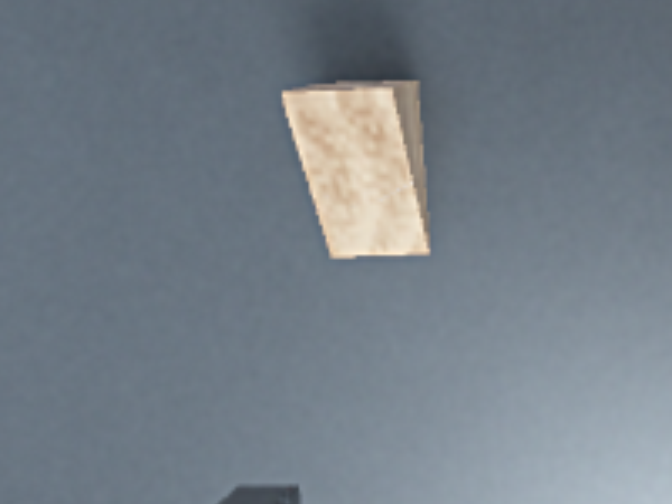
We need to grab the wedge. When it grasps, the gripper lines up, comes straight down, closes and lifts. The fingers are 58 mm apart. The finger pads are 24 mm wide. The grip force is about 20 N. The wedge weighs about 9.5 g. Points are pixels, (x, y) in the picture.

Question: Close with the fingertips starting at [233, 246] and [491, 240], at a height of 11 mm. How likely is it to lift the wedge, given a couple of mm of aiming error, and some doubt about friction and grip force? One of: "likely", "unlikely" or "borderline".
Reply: borderline
